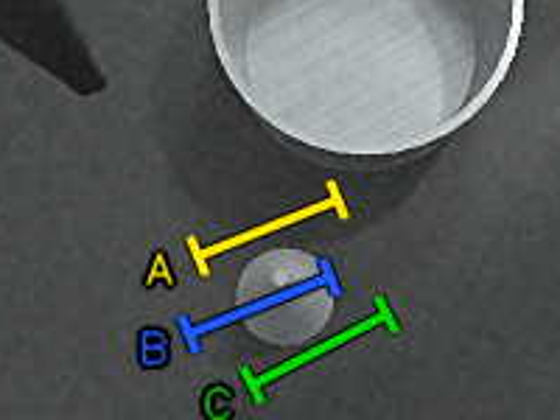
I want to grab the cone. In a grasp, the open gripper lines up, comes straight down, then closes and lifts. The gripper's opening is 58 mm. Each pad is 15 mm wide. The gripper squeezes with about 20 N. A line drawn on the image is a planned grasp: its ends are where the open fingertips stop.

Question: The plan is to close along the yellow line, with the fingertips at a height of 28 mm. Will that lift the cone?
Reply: No.
